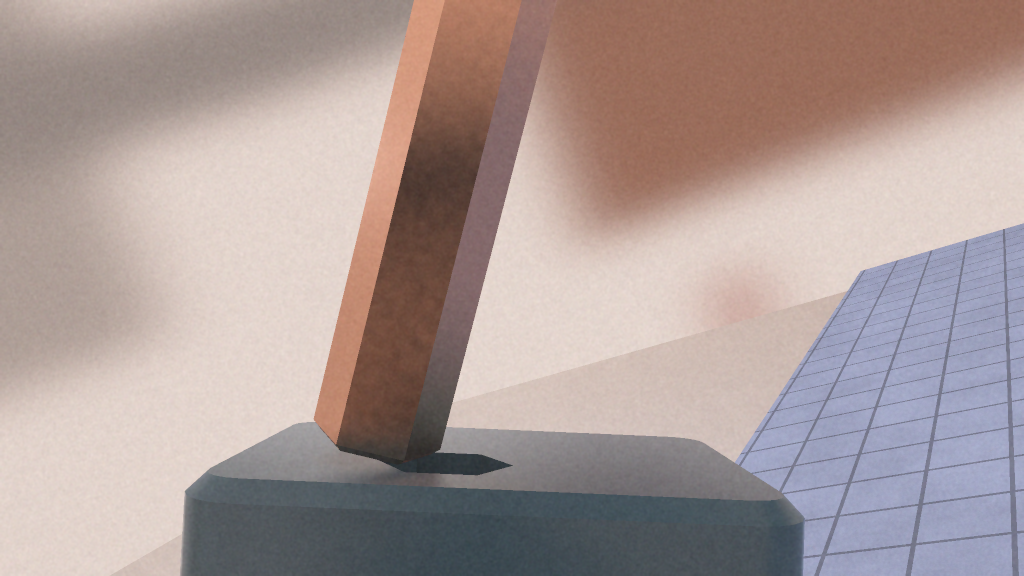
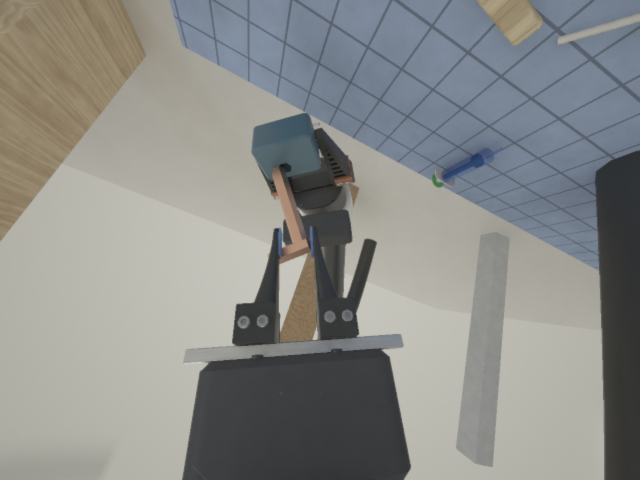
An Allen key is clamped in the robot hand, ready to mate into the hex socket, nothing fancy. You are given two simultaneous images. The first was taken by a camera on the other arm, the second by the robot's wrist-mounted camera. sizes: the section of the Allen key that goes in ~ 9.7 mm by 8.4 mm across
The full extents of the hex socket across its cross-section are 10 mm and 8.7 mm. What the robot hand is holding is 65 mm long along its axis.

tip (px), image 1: [375, 441]
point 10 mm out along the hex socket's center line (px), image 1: [451, 326]
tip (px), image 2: [277, 170]

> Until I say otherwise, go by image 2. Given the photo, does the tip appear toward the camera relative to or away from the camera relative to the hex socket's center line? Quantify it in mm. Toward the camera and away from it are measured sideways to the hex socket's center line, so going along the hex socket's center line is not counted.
away, 1.2 mm

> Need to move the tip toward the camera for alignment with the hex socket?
yes
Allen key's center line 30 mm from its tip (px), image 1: [475, 42]
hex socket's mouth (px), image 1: [445, 462]
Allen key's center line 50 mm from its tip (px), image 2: [297, 232]
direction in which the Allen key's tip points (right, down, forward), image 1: [-0.25, 0.96, 0.12]
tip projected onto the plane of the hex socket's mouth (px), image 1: [374, 457]

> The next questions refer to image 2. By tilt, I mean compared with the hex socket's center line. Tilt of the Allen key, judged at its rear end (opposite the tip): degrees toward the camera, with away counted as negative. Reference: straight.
-4°

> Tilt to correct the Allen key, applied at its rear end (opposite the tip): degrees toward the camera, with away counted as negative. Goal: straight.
4°
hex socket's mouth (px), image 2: [285, 168]
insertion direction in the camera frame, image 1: [-0.04, 1.00, -0.03]

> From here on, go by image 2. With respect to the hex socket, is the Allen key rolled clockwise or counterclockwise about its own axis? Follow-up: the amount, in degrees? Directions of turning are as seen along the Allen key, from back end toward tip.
counterclockwise, 3°

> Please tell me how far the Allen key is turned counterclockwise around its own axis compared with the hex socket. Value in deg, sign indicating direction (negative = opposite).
+3
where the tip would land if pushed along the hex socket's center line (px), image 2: [277, 168]
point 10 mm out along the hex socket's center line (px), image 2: [285, 179]

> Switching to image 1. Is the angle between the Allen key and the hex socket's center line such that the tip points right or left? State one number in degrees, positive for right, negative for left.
-11

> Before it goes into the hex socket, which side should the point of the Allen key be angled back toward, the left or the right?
It should be angled back toward the right.

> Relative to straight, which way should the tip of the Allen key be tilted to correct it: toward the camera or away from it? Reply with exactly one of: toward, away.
toward

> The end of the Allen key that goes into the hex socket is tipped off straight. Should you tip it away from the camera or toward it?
toward
